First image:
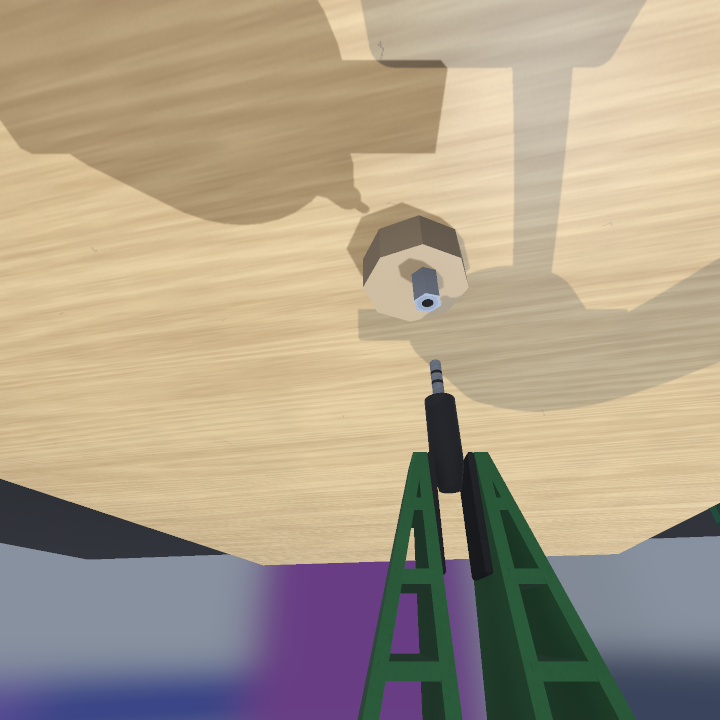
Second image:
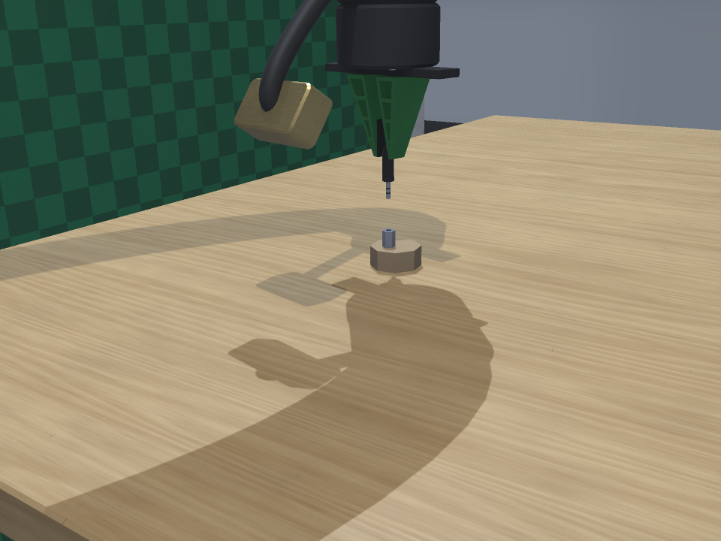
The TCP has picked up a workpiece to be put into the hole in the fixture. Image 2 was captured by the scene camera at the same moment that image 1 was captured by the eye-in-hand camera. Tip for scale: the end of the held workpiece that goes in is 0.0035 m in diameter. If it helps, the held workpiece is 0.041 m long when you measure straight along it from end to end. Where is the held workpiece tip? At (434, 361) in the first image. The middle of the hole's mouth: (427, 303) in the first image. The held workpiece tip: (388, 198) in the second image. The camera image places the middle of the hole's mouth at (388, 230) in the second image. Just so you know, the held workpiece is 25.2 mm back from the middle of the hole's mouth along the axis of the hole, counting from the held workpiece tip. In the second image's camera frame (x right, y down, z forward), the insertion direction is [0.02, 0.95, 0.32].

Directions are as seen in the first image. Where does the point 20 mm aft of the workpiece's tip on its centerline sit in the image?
(441, 418)

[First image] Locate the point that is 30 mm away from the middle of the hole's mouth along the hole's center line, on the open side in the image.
(436, 374)

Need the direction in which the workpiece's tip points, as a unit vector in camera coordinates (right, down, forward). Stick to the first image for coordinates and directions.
[0.00, -0.83, 0.56]

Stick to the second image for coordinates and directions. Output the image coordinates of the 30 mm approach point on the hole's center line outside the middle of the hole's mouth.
(388, 192)

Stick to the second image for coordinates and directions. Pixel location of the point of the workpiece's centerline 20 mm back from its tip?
(388, 173)

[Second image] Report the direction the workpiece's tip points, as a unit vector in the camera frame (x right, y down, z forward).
[0.02, 0.94, 0.33]

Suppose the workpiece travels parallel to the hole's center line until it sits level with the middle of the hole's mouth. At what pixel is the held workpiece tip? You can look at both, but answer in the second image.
(388, 230)

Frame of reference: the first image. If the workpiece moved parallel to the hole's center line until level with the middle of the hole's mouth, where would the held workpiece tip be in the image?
(427, 303)

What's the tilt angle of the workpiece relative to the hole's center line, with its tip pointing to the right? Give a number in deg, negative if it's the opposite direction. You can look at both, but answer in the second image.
0
